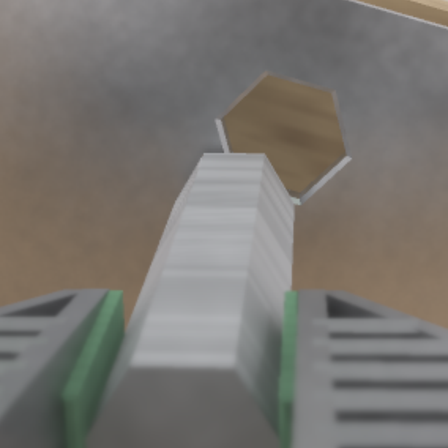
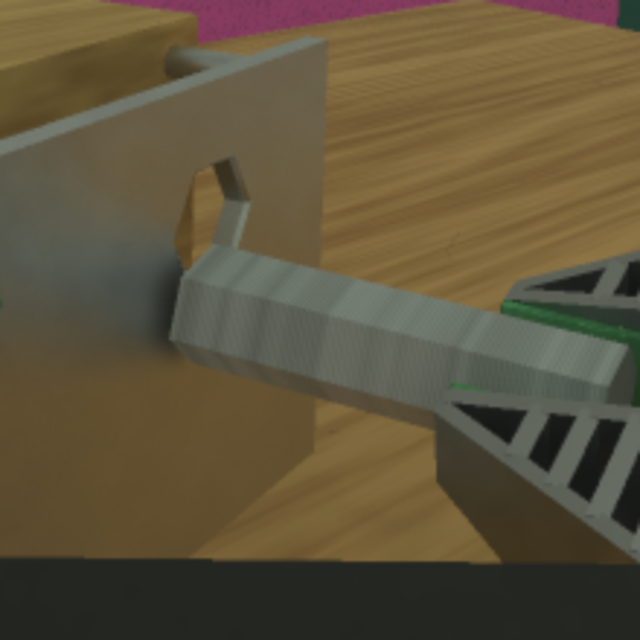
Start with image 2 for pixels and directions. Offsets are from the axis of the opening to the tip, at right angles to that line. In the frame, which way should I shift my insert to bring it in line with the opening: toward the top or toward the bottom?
top
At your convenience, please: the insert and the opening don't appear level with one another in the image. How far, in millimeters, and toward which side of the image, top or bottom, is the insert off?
Toward the bottom, 10.6 mm
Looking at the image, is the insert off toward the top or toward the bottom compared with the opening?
It's off toward the bottom of the image.
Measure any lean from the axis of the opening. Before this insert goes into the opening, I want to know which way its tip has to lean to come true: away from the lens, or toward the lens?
Away from the lens
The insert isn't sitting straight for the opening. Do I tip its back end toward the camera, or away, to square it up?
Toward
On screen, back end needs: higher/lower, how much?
Higher, 2°
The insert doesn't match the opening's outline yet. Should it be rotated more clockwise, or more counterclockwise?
It should be rotated more clockwise.
